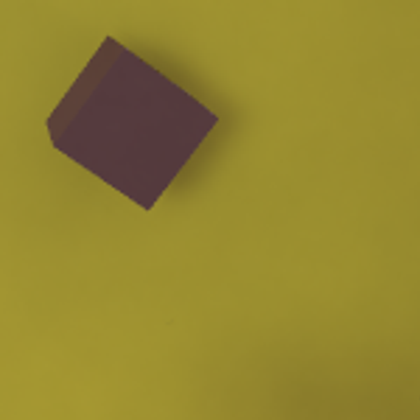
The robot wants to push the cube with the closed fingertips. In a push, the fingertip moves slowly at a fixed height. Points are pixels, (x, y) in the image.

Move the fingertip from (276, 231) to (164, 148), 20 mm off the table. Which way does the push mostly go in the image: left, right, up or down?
left

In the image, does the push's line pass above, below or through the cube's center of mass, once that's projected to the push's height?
Through it

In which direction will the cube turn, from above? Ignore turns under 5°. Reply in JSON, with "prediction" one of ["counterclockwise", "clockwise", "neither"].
{"prediction": "neither"}
